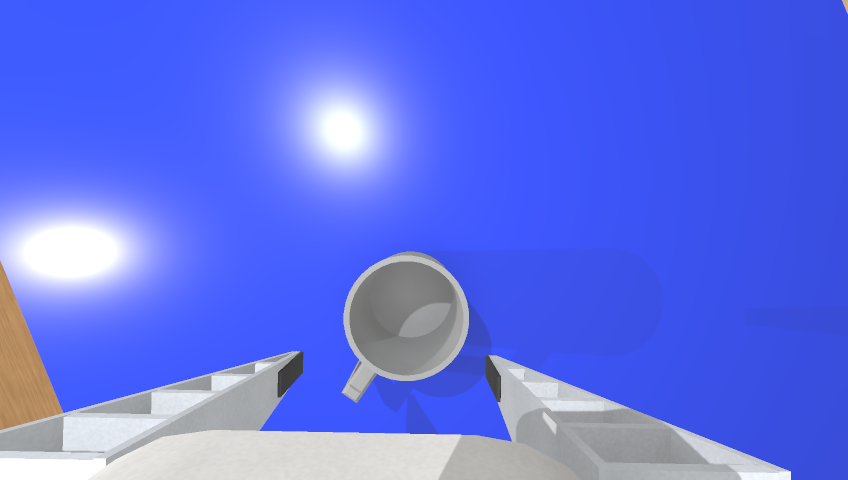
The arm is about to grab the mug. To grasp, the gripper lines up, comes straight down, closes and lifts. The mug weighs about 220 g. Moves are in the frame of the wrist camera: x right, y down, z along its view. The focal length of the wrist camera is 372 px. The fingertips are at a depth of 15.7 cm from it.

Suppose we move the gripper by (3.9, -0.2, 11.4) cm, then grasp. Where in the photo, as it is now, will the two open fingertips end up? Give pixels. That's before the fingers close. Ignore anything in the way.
(407, 307) and (513, 309)

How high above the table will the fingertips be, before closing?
4.9 cm

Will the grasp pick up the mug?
Yes

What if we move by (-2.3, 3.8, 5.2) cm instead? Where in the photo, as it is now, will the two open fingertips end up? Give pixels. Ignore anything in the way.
(292, 398) and (429, 401)

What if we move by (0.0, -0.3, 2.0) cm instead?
(317, 342) and (478, 345)

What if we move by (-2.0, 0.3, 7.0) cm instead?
(307, 329) and (434, 331)

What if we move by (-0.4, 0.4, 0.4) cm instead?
(297, 368) and (475, 372)

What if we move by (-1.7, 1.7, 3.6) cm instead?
(292, 371) and (440, 375)

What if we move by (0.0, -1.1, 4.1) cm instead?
(328, 316) and (472, 319)

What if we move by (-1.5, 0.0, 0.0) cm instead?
(268, 361) and (451, 364)
